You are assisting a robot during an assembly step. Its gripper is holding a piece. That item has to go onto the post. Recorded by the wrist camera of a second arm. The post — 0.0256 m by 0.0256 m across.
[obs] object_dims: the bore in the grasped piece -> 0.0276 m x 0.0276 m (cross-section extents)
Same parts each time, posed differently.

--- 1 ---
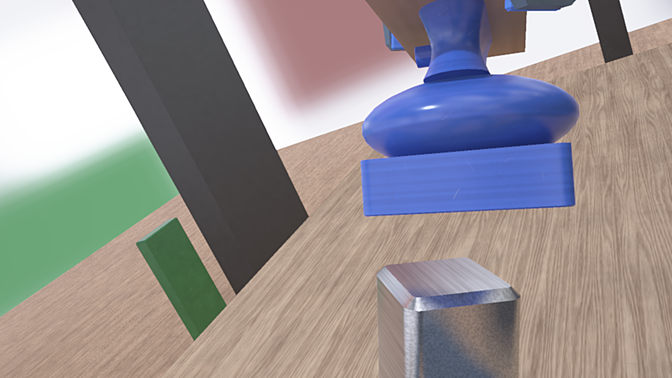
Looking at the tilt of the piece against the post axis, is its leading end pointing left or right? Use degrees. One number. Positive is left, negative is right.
-4

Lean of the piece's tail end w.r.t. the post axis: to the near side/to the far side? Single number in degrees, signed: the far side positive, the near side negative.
+11

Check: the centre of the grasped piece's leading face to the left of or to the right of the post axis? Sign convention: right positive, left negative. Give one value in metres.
+0.0057
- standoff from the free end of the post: 0.0157 m

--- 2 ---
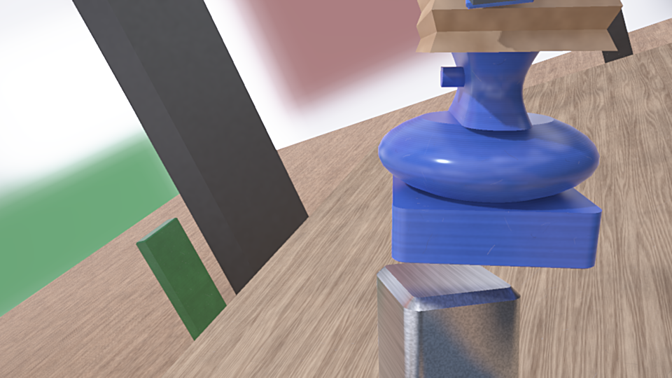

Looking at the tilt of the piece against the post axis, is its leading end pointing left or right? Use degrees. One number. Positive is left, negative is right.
+3

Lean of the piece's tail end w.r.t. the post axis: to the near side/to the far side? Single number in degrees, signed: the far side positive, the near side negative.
-5

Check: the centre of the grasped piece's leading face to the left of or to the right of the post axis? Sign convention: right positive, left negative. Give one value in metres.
+0.0073
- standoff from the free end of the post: 0.0097 m

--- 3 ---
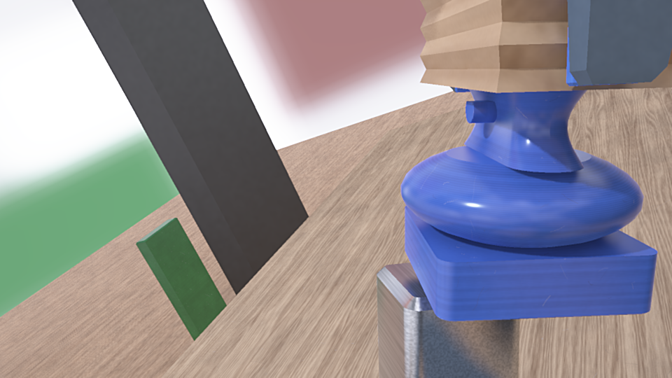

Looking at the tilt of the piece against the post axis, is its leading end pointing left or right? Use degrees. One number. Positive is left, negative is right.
+1

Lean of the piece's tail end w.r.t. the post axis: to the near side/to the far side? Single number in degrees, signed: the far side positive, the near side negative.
-3

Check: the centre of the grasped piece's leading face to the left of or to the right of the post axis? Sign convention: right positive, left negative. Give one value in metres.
+0.0135
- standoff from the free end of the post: 0.0027 m

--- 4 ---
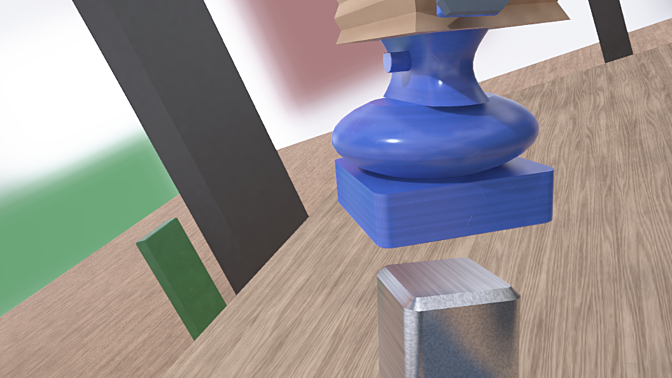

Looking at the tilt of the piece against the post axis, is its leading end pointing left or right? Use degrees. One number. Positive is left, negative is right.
-1

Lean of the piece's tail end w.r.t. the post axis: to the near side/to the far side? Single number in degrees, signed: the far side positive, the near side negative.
-5

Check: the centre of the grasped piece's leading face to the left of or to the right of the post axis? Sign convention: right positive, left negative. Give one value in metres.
-0.0021
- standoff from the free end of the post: 0.0140 m

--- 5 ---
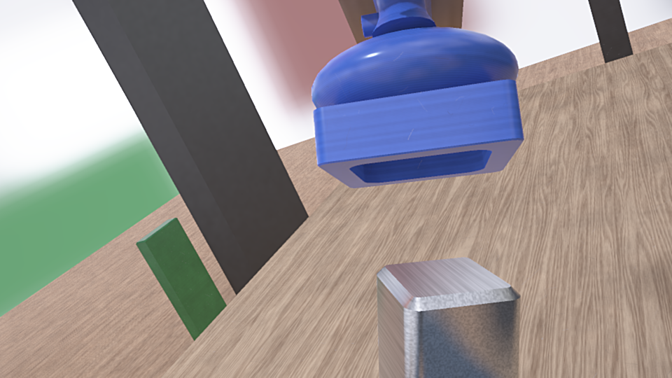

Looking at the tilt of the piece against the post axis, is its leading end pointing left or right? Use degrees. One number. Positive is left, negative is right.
-6

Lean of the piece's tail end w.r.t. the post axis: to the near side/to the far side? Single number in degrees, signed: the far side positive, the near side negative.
+17

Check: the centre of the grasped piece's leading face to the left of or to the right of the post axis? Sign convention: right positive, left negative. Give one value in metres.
-0.0047
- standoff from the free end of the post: 0.0244 m

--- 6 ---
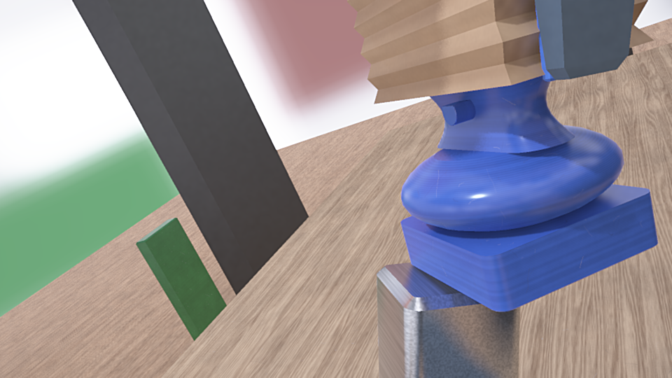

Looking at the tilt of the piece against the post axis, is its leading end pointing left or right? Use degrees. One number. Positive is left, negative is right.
-13

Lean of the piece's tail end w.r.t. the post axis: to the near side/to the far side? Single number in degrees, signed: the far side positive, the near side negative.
-5

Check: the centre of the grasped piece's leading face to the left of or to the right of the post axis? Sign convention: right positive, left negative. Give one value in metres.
+0.0164
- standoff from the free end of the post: 0.0051 m
